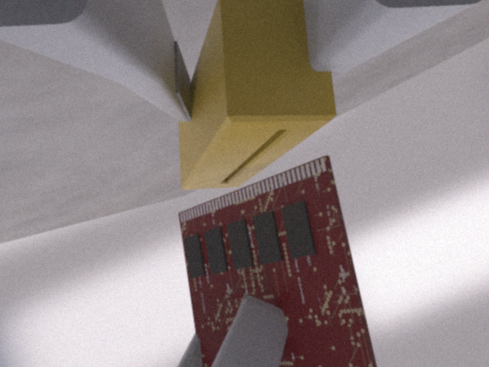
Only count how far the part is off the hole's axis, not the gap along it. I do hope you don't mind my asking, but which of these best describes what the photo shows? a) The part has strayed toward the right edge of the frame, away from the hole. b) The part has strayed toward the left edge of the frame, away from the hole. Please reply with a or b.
b
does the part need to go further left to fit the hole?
no
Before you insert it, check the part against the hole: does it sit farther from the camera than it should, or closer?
Farther
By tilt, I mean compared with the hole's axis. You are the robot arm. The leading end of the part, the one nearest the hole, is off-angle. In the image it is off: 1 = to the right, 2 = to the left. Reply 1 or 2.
2
